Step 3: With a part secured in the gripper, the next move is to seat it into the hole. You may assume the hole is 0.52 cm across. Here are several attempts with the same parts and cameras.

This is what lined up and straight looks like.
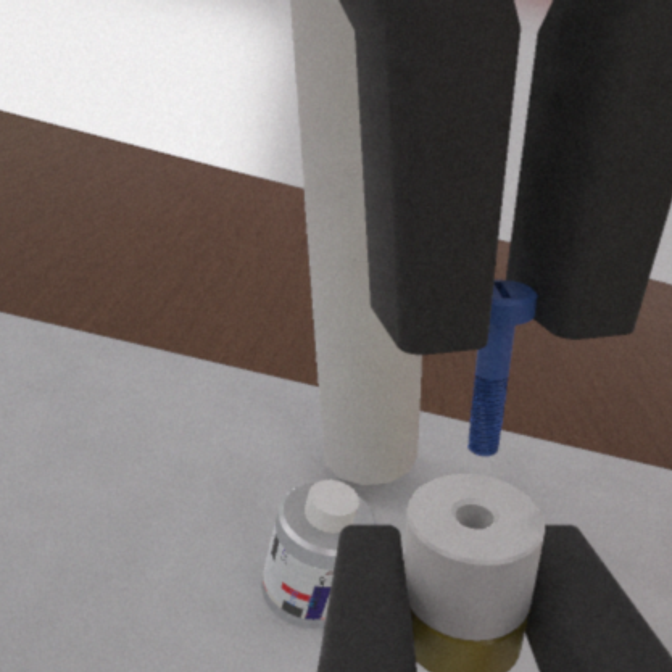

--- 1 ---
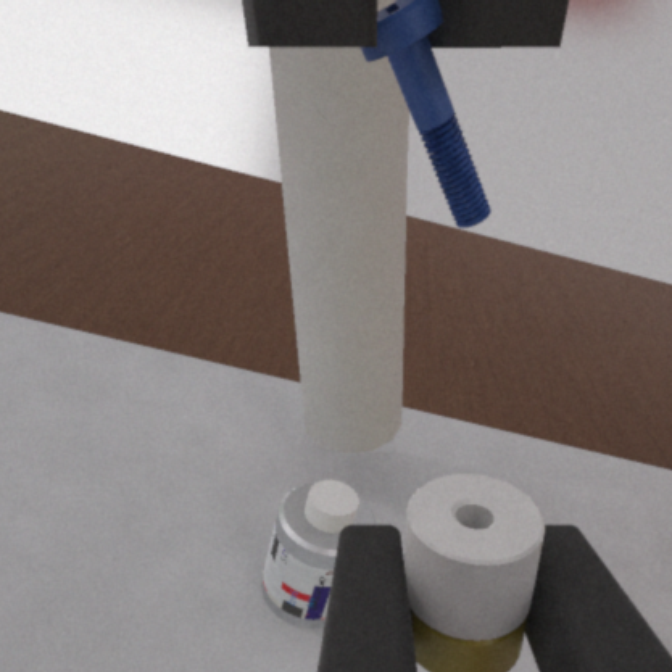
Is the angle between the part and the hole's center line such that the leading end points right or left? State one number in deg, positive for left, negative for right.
-23.7
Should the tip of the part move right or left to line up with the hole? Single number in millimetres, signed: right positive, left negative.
+3.7
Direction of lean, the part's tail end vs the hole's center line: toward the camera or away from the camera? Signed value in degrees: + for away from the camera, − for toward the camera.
-14.1

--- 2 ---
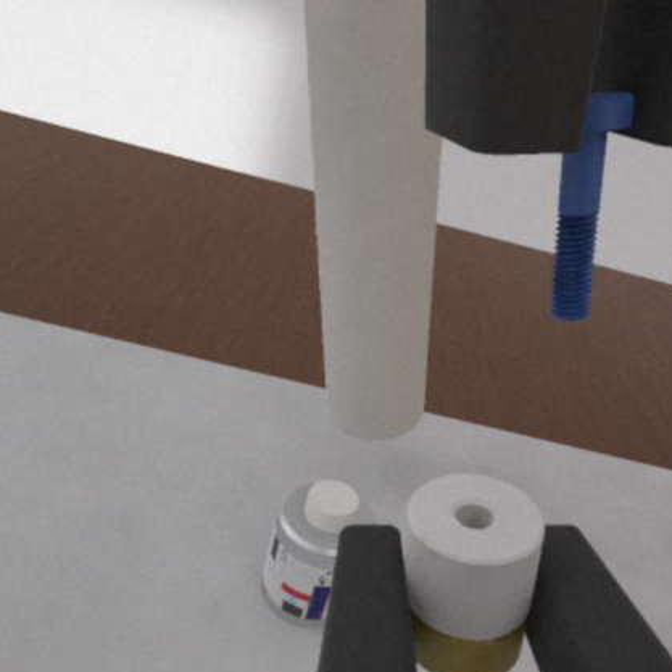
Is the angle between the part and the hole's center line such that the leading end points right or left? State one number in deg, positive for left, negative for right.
-4.4
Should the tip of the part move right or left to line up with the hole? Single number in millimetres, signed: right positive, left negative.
-7.2
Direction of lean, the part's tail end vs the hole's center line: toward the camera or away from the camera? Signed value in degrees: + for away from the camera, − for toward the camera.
+0.2

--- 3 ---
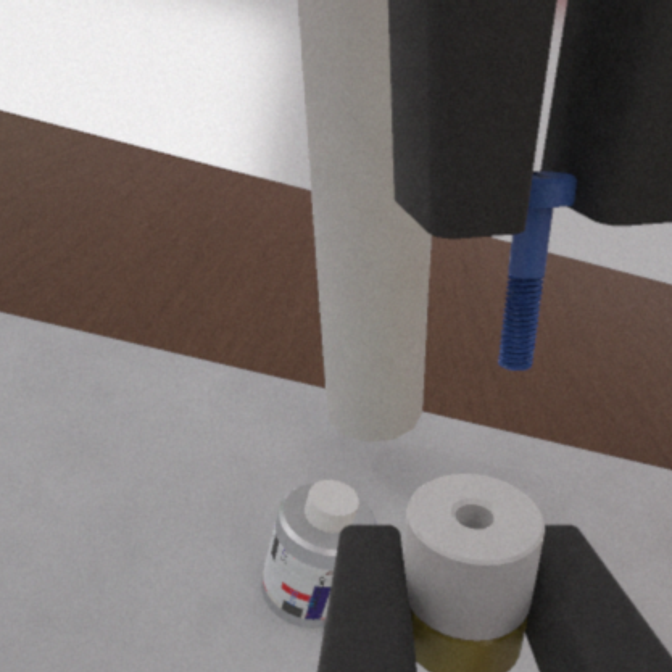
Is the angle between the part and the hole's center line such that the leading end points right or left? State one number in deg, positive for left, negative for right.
-0.8
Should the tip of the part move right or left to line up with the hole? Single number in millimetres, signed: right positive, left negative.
-2.5
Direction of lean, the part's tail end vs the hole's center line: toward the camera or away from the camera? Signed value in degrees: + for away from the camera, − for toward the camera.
+3.0

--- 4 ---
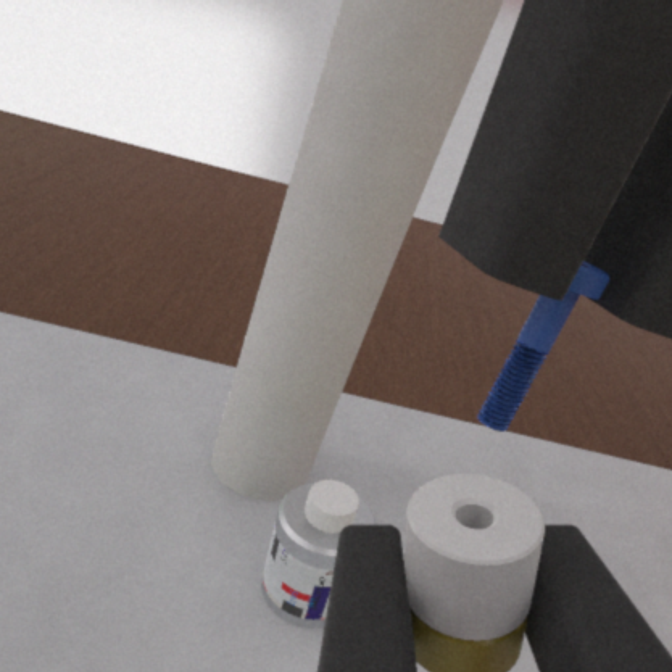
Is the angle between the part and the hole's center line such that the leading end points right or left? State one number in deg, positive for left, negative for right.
+19.0
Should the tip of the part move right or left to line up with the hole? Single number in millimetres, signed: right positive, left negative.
-0.7
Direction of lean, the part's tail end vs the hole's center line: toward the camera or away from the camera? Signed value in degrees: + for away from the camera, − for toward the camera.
+9.6

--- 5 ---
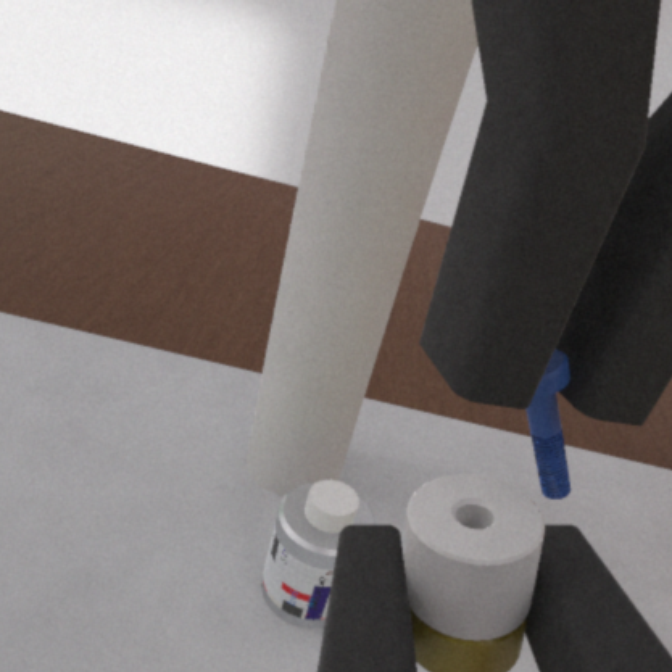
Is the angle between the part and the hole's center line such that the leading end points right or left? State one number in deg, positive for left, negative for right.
-15.1
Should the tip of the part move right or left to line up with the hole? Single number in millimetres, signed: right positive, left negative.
-10.0
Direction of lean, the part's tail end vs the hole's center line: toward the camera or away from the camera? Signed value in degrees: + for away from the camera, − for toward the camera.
-7.9

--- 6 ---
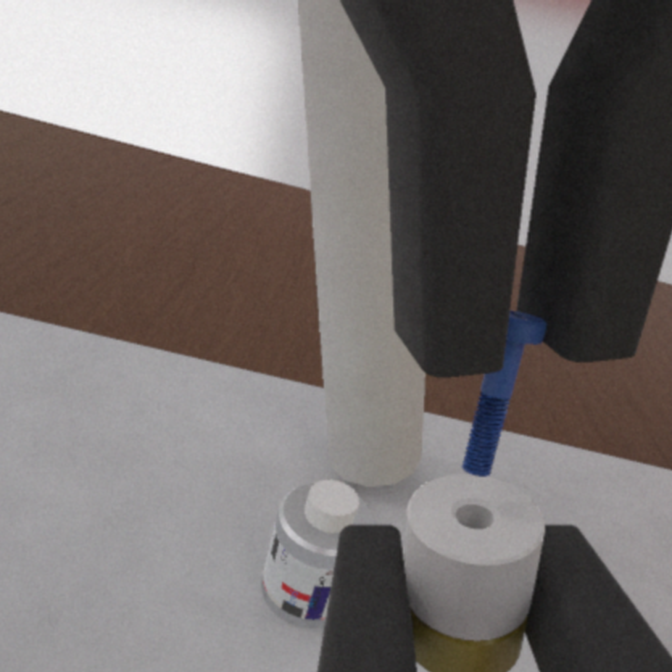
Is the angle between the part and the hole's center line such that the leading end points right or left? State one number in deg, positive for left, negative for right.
+7.0
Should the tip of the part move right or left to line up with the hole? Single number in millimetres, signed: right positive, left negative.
+0.6
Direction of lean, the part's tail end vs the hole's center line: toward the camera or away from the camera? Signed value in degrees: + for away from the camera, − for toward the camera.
+13.7
